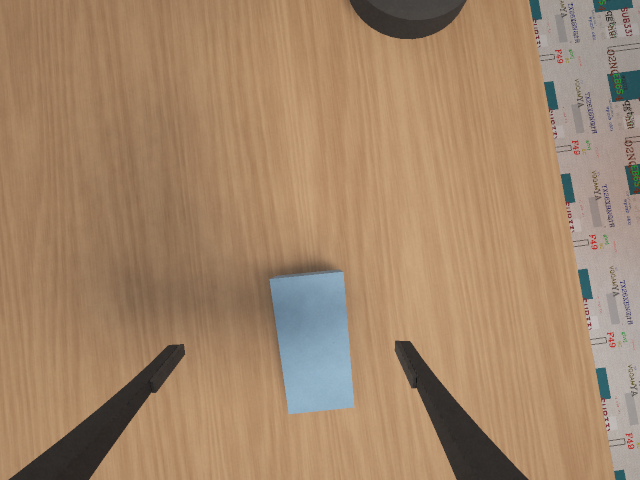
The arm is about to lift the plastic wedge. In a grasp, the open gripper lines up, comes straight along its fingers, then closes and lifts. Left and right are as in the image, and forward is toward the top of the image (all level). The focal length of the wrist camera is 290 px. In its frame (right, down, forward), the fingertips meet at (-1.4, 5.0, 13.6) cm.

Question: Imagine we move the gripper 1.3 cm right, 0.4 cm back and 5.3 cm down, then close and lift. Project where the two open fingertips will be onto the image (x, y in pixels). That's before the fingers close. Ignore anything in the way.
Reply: (242, 329) and (393, 326)

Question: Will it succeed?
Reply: Yes.
